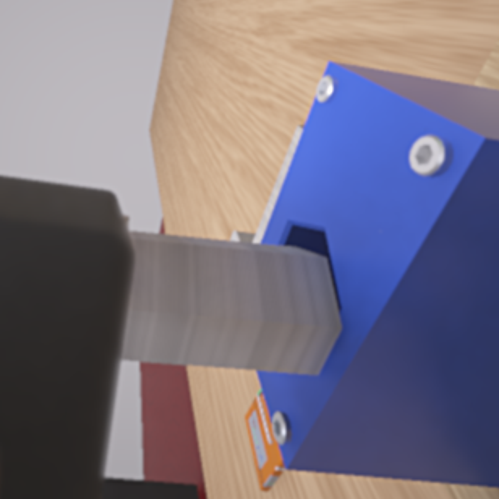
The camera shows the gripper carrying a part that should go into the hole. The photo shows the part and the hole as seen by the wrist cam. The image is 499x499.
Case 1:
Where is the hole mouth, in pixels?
[298, 285]
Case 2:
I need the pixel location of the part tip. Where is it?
[305, 305]
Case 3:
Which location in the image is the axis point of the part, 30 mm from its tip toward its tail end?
[170, 293]
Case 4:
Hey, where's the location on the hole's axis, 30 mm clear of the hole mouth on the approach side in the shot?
[171, 269]
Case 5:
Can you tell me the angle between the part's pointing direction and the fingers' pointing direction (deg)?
89.6°
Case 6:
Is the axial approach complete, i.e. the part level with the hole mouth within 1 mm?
yes
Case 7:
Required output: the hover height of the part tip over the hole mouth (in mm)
1 mm
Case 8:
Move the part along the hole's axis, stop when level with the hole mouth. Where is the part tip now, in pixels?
[307, 305]
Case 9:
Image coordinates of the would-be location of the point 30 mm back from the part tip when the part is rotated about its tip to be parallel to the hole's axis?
[171, 289]
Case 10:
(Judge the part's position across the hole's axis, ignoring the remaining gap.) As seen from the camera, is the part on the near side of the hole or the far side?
near
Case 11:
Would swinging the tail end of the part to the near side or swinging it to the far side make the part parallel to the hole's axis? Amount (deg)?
near side, 0.9°
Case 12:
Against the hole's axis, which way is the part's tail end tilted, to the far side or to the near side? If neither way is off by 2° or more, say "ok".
ok
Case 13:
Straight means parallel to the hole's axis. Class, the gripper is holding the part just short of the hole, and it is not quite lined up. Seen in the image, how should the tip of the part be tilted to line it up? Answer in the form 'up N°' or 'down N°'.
down 1.6°
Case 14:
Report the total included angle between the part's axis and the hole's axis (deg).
1.8°
